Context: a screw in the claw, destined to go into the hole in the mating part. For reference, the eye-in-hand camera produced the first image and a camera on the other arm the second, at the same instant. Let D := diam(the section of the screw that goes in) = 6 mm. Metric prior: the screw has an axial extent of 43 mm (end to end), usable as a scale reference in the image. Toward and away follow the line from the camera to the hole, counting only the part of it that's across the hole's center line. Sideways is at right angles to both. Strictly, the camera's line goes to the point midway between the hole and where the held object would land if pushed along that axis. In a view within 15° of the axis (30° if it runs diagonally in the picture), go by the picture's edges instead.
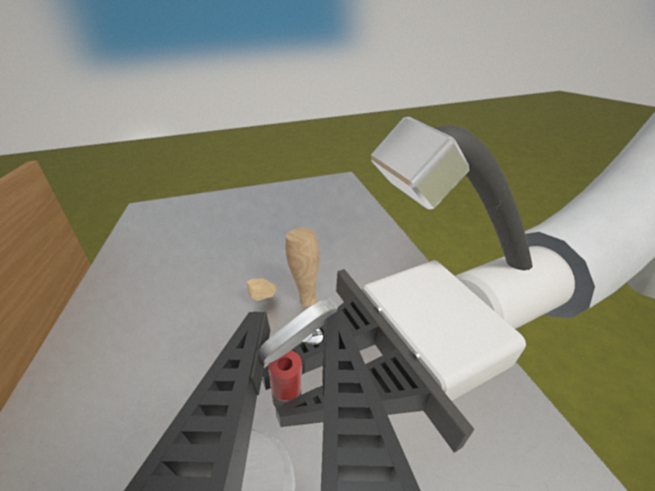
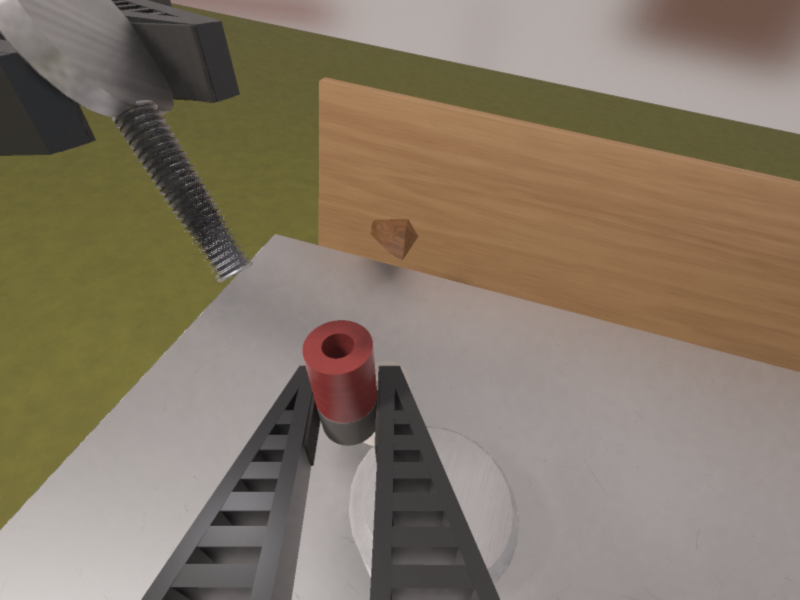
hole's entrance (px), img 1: (285, 363)
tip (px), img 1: (315, 336)
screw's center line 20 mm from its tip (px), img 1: (306, 333)
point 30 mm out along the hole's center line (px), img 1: (282, 320)
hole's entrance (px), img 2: (337, 345)
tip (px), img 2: (236, 273)
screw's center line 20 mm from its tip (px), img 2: (155, 144)
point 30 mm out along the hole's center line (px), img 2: (316, 225)
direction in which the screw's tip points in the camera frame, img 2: [0.44, 0.85, 0.28]
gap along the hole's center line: 27.7 mm
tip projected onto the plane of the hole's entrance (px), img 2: (276, 381)
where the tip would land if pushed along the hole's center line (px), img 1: (313, 375)
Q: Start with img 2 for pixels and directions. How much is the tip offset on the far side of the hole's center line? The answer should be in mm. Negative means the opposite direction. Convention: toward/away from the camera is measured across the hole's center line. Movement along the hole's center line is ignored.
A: -4.6
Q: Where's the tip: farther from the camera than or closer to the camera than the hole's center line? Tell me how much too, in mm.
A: 4.6 mm closer
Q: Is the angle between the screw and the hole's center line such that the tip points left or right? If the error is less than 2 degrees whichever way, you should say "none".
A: right
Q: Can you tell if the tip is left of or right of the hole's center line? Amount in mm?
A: 13.4 mm left
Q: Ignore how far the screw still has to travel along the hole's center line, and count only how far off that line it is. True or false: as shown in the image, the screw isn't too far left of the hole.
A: False
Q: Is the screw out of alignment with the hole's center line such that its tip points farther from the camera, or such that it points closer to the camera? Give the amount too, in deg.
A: 32 degrees closer
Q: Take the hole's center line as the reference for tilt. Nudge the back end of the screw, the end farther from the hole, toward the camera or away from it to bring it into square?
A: Toward the camera
